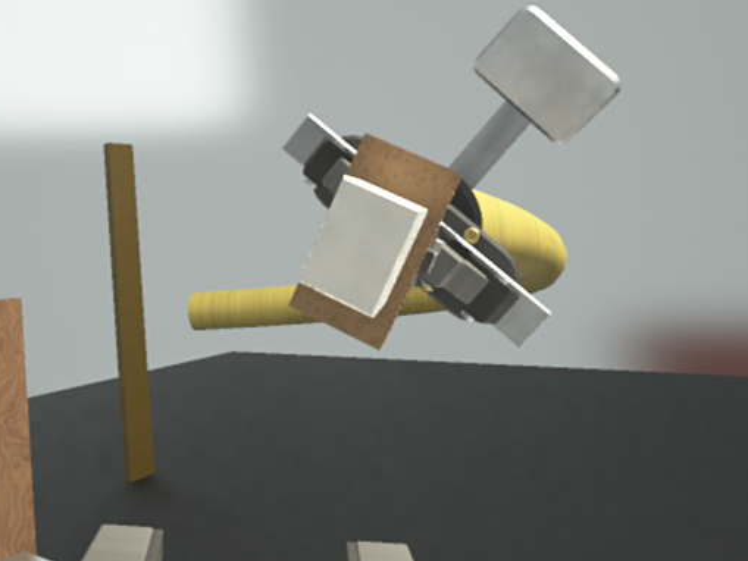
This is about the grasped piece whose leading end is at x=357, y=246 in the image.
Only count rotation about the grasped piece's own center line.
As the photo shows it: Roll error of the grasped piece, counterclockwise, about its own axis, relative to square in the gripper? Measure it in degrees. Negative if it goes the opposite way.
16
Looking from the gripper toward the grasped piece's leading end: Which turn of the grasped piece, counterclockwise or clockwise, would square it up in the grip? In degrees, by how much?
Counterclockwise, 16 degrees
